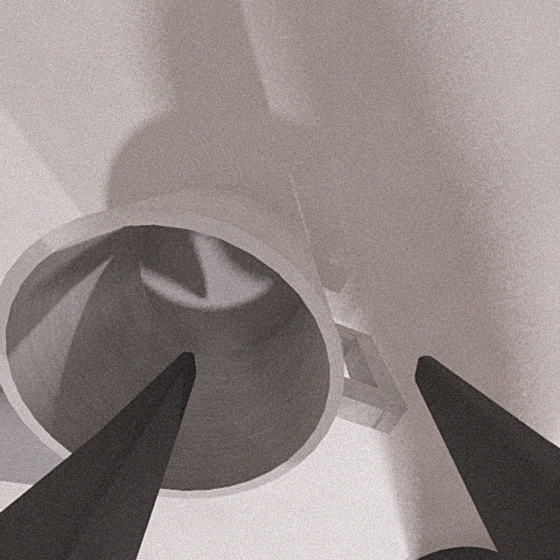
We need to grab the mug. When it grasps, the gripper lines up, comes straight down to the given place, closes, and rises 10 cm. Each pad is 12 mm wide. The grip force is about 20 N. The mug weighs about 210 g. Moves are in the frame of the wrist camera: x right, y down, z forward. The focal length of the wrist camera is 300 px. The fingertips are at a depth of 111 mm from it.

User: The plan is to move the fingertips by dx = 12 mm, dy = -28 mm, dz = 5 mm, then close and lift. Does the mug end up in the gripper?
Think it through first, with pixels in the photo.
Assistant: Open fingertips: [230, 287] and [442, 291]
Their height above the table: 30 mm
Way in: clear.
The fingers overlap it by 47 mm from their tips.
Width at the pads: 5 mm
Once gripped, the pads press on it about 10° from head-on.
Weight: about 210 g
Center of mass: [225, 308], 36 mm horizontally from the middle of where it's gripped
The pads can hold that.
Answer: Yes.

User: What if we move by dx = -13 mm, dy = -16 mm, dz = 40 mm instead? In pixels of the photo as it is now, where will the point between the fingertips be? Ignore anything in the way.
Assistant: [273, 310]

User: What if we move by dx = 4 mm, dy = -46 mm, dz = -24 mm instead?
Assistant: [327, 230]

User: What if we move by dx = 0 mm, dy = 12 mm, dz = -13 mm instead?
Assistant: [309, 414]

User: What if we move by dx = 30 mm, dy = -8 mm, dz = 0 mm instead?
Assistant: [387, 343]
